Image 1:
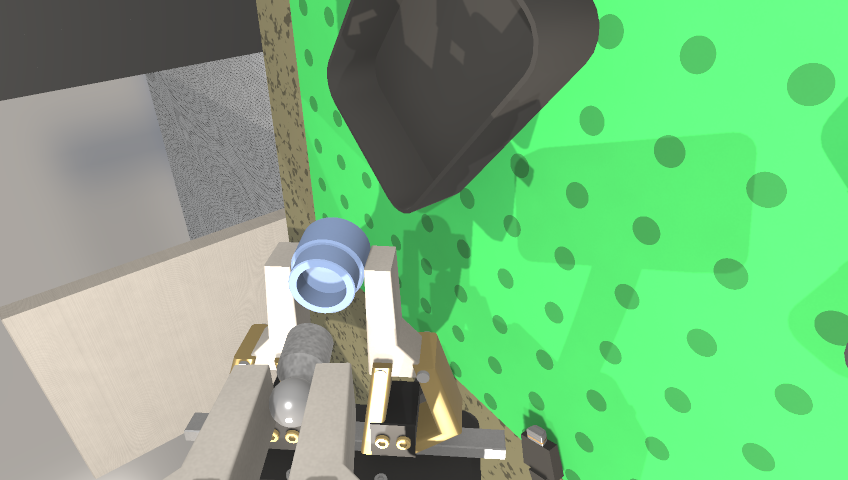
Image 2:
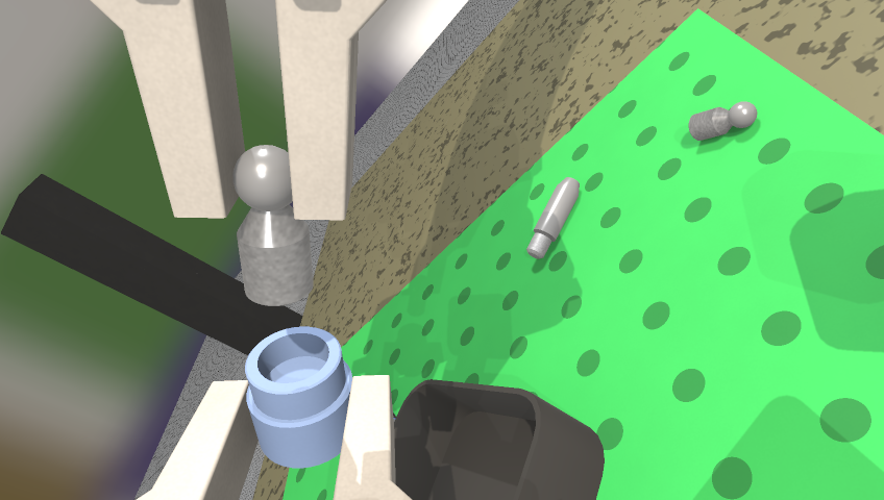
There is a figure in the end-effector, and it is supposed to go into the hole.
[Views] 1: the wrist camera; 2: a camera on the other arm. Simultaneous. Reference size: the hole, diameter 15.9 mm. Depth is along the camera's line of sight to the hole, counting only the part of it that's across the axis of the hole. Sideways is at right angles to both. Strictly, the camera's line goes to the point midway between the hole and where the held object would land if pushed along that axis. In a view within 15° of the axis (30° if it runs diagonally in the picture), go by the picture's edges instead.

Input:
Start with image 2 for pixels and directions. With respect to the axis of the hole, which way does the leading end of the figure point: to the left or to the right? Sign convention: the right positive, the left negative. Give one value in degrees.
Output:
-5

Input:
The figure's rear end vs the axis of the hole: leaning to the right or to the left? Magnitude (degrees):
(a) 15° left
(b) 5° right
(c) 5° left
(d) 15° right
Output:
b

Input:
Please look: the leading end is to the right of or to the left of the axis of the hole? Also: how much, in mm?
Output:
Right, 0.3 mm

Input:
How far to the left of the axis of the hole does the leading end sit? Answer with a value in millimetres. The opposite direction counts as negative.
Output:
-0.3

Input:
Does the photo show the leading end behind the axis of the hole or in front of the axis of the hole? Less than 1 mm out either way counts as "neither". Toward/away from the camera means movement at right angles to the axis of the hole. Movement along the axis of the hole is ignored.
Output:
In front

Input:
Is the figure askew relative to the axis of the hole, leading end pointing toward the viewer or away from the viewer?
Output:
Toward

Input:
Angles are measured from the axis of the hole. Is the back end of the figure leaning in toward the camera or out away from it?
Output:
away
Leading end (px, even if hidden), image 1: (310, 340)
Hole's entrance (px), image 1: (321, 287)
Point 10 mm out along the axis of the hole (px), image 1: (314, 308)
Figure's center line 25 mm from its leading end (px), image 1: (292, 405)
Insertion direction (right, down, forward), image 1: [0.06, -0.53, 0.84]
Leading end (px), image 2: (279, 288)
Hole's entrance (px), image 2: (293, 356)
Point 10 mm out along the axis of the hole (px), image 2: (285, 323)
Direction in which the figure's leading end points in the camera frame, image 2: [-0.05, 0.87, 0.49]
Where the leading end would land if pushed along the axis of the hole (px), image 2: (297, 365)
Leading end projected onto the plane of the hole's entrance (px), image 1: (326, 294)
